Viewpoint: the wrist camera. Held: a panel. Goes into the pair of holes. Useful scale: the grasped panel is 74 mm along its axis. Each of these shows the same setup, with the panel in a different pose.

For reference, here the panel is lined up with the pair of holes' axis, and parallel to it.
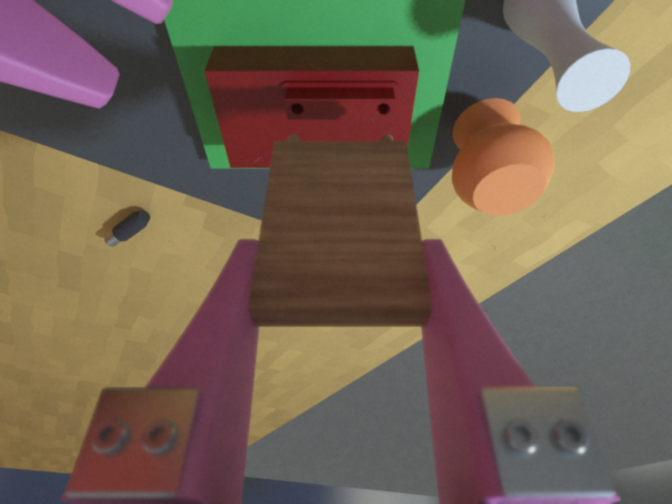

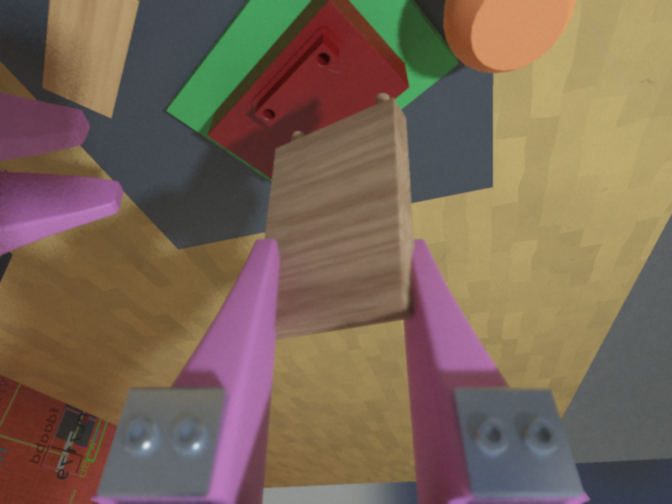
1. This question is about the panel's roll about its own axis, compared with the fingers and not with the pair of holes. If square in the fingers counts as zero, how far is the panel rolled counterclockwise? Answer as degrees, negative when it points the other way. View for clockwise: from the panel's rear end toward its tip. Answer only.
31.4

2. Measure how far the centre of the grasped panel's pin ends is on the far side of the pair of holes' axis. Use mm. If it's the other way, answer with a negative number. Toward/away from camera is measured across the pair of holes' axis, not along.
-9.2

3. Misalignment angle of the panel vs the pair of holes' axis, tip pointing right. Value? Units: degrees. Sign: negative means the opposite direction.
0.3
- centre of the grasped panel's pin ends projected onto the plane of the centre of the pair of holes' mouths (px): (338, 71)
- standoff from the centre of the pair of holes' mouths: 30.6 mm

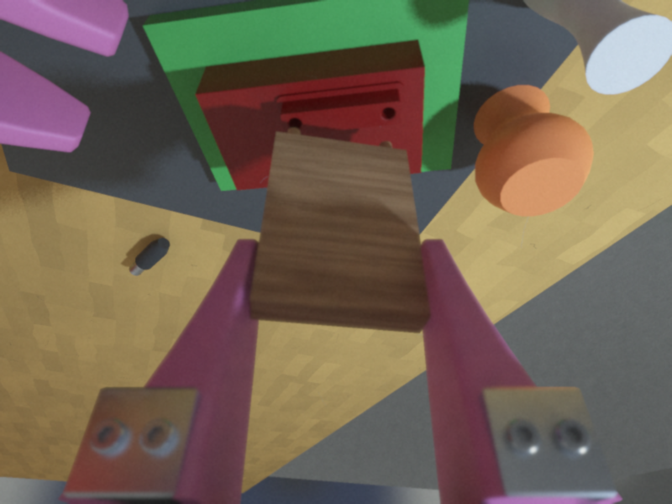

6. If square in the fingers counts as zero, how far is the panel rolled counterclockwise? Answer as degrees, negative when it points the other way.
-9.7

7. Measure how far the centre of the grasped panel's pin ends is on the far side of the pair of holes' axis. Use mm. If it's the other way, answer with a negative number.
5.6

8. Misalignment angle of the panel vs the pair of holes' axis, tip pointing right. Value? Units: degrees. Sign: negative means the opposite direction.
0.0
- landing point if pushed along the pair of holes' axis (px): (340, 132)
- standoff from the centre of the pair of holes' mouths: 3.7 mm

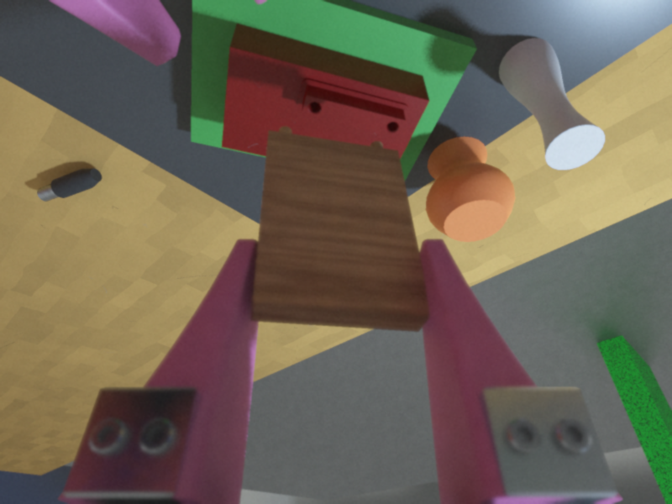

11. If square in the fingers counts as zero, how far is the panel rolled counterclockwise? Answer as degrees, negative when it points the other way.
-12.7

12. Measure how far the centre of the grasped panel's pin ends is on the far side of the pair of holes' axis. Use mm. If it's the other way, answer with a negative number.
-7.7

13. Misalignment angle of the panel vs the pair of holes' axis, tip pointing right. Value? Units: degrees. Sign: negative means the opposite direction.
-1.7
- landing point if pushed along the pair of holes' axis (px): (331, 101)
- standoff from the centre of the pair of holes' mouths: 23.2 mm

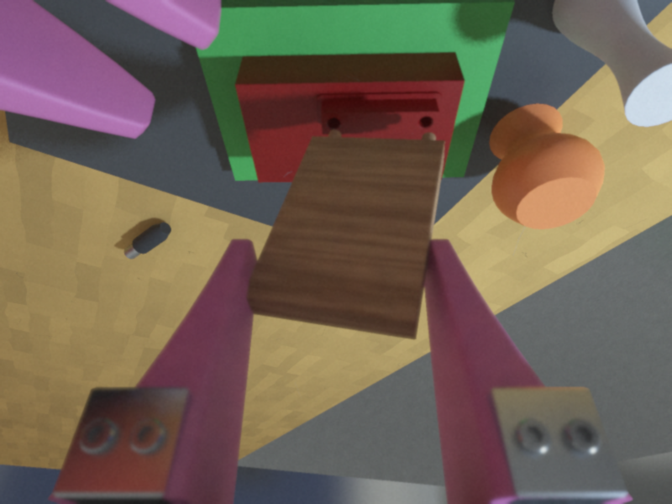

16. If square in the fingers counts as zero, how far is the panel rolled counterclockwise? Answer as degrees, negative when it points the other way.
9.0

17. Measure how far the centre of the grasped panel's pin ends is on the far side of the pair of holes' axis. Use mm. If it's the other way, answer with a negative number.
-0.1

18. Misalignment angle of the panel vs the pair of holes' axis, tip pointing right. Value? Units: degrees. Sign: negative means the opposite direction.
14.2
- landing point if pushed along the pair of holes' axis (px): (379, 123)
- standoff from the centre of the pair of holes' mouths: 7.1 mm
